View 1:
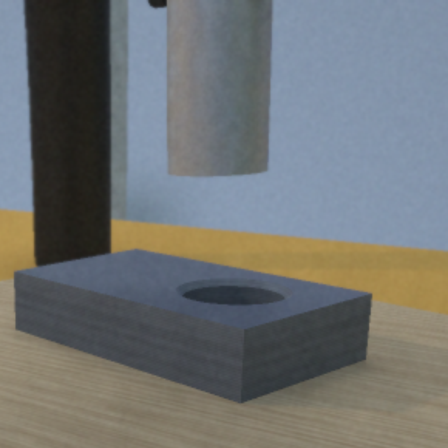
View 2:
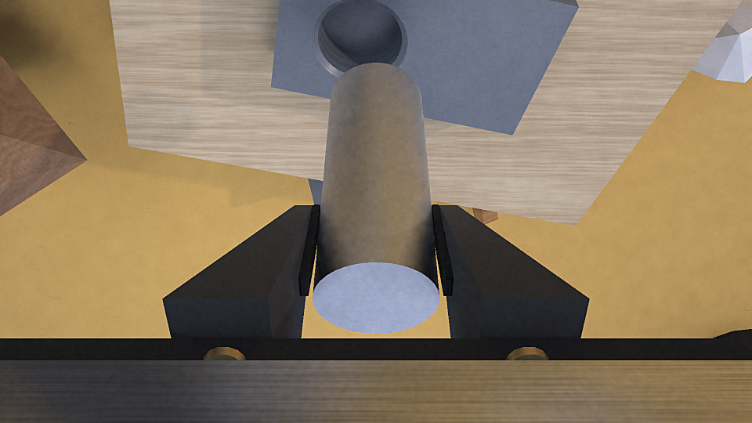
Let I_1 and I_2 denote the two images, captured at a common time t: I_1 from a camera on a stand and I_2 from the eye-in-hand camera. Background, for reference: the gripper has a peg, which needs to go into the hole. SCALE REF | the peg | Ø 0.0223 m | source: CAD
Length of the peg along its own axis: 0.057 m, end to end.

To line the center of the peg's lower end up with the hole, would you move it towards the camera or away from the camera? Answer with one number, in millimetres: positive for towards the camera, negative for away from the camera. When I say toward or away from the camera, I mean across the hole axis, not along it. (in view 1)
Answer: 2.4

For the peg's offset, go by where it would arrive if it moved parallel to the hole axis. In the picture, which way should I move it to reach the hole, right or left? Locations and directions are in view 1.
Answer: right

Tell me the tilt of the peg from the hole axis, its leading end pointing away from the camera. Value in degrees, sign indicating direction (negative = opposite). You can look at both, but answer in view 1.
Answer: -1
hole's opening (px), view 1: [233, 291]
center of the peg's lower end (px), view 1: [217, 171]
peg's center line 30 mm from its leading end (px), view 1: [218, 29]
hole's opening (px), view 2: [359, 43]
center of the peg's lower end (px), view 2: [376, 102]
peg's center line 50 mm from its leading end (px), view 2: [376, 266]
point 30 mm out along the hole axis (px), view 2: [353, 110]
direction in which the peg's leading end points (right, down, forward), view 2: [0.00, -0.74, 0.68]
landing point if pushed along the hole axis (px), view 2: [379, 43]
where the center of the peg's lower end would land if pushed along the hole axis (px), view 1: [212, 288]
